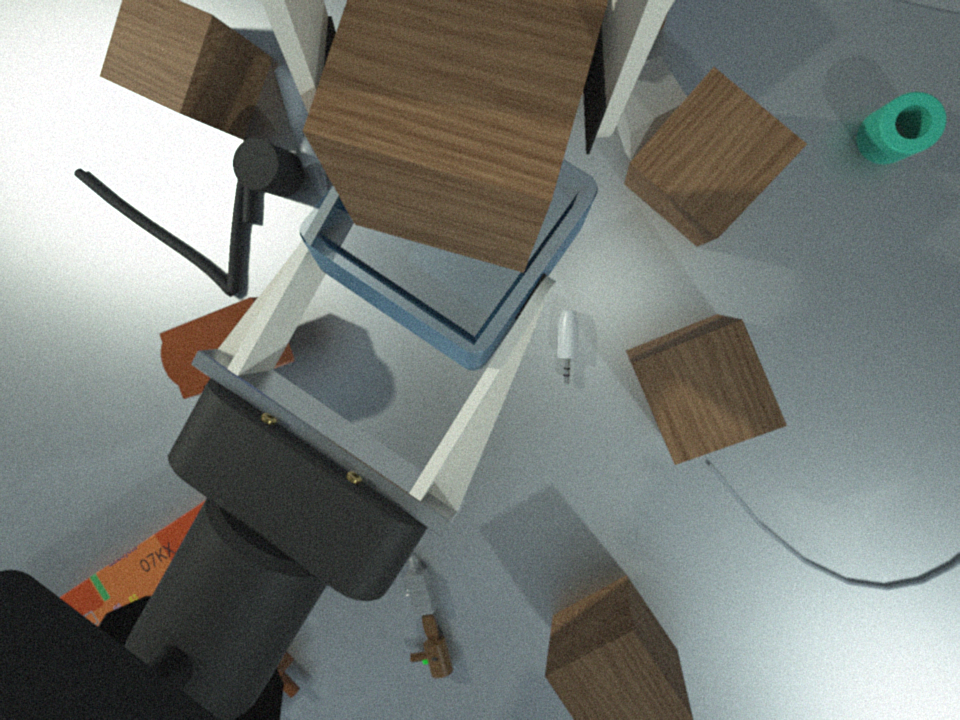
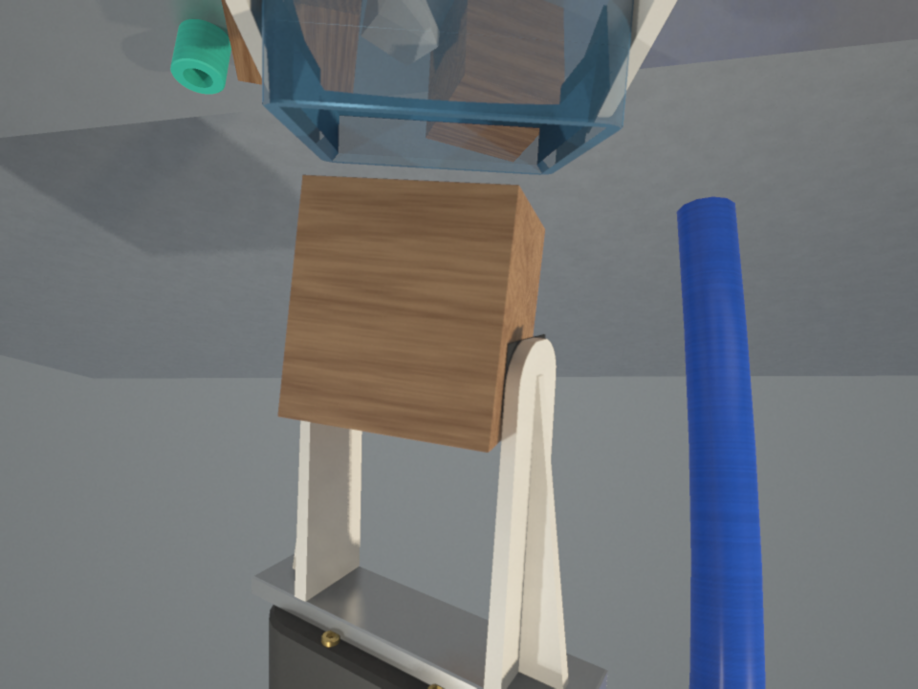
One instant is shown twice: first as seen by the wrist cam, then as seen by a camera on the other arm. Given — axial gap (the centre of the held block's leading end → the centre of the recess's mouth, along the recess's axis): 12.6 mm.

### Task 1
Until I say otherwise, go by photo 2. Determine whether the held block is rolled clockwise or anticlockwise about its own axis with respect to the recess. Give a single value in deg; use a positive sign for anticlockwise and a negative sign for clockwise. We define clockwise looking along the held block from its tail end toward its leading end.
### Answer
18.6
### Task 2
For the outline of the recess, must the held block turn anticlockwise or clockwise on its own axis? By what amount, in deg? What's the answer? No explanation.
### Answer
Clockwise, 18.6°
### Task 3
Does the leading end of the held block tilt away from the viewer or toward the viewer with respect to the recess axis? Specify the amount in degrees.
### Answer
Away, 6.1°
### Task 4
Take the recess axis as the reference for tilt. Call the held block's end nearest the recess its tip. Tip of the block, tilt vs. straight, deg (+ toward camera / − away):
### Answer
-6.1°
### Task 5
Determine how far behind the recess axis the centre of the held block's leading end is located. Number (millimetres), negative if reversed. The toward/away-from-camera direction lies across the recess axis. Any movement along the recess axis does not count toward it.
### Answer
7
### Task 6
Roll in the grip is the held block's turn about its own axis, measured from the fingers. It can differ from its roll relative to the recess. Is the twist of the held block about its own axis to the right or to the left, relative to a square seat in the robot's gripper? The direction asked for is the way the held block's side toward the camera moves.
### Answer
Right
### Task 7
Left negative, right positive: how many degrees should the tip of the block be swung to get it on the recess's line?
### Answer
-3.7°
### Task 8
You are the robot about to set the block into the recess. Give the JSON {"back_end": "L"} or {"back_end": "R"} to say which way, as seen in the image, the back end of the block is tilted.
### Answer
{"back_end": "L"}
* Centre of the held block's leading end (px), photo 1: [463, 168]
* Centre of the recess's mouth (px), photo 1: [450, 207]
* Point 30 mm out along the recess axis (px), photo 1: [448, 151]
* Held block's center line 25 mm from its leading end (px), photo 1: [463, 124]
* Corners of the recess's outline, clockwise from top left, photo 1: [428, 93], [580, 187], [474, 334], [317, 229]
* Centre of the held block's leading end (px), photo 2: [438, 205]
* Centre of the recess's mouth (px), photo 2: [441, 147]
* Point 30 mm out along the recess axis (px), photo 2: [435, 276]
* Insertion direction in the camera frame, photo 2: [0.05, -0.99, -0.14]
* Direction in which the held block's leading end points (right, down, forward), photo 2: [0.11, -0.99, -0.03]
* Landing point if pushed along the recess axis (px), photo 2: [440, 153]
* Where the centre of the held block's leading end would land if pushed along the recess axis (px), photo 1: [463, 190]
